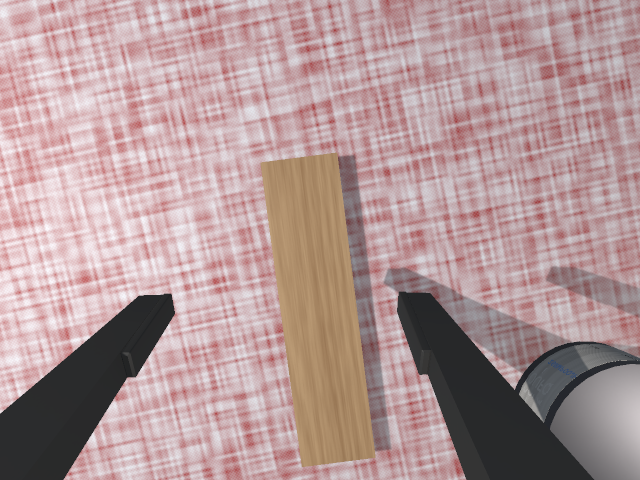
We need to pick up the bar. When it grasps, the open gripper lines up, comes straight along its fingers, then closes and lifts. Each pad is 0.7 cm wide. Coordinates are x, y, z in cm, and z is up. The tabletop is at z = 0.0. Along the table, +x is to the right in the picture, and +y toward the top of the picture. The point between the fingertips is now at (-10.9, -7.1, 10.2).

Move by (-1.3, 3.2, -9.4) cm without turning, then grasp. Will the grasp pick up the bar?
No

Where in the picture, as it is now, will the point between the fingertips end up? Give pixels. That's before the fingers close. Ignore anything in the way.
(276, 207)

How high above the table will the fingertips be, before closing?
0.8 cm

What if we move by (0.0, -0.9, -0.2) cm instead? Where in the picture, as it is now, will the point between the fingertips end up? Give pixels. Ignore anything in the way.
(286, 328)

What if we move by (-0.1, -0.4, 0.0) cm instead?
(283, 314)
